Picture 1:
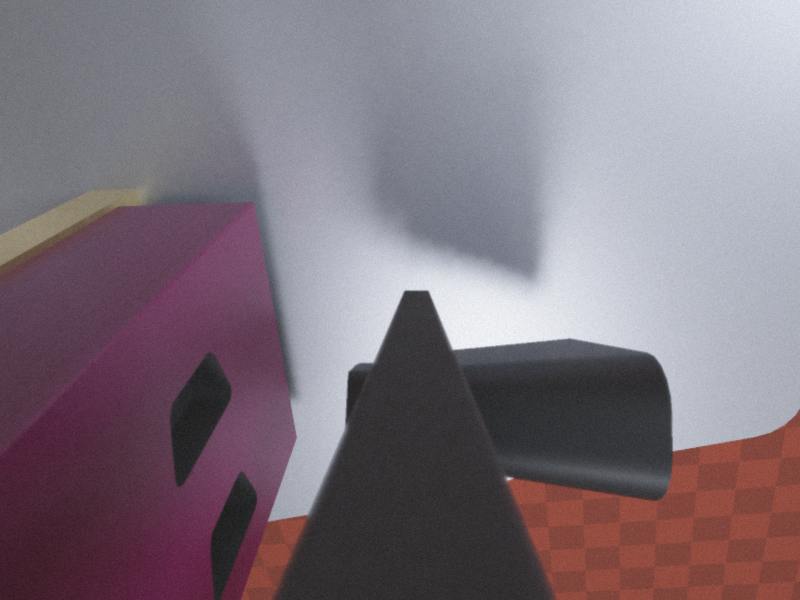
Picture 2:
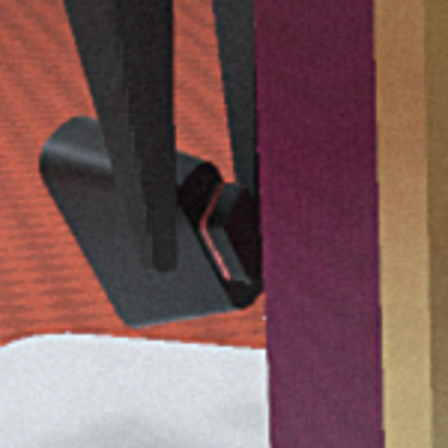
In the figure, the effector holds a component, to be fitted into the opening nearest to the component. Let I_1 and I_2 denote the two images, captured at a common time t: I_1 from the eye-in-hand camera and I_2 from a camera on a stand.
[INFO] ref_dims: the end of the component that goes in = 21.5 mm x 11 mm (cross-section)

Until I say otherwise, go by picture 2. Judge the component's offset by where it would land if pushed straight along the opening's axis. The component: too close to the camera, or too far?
Too far
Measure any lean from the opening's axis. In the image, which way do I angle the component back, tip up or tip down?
Tip down
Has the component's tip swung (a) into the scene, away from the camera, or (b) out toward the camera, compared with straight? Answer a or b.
b
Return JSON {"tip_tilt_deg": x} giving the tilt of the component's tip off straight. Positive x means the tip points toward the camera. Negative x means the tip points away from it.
{"tip_tilt_deg": 3}
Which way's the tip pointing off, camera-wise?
Toward the camera.
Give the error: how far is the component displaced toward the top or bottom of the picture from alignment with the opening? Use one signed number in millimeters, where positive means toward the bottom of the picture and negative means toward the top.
+4.7 mm
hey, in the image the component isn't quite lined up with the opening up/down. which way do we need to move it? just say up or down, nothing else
up
